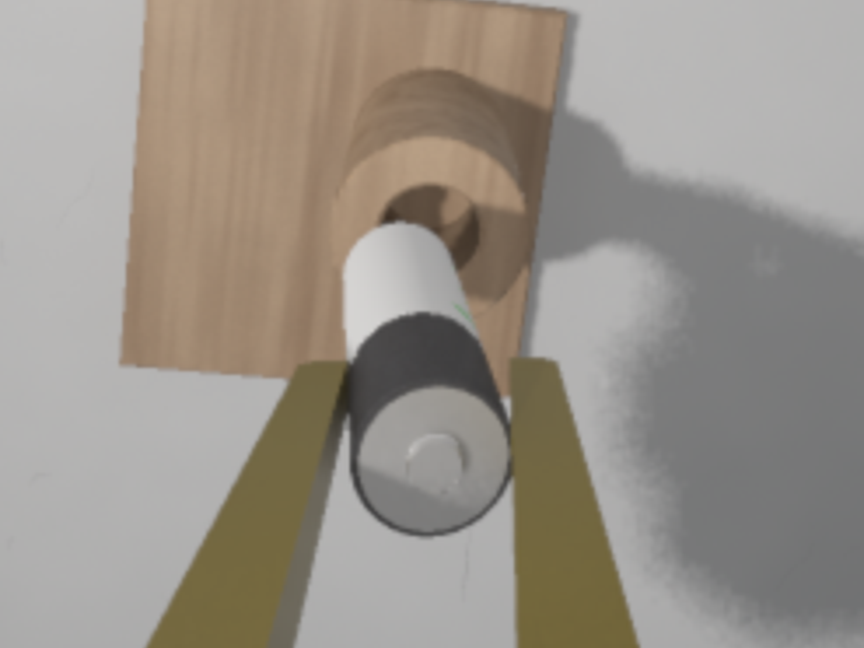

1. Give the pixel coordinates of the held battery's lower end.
(398, 275)
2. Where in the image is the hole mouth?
(430, 235)
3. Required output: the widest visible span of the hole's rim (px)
100
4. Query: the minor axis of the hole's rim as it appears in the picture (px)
94
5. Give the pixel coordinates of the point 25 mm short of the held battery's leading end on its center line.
(412, 348)
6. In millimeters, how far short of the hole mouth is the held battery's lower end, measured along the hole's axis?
19 mm
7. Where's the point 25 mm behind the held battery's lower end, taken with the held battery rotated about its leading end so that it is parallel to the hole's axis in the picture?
(391, 369)
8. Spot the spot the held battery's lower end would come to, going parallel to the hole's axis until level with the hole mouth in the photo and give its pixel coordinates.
(402, 223)
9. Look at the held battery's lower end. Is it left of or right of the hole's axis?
Left
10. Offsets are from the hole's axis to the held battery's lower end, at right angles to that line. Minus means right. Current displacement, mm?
4 mm
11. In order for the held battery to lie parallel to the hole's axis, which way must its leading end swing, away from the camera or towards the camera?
Towards
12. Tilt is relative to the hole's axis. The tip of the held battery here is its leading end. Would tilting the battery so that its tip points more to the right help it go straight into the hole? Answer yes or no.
yes
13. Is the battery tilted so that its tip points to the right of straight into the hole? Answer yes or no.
no
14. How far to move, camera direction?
2 mm away from the camera.
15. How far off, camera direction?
2 mm too close to the camera.
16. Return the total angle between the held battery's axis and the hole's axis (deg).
7
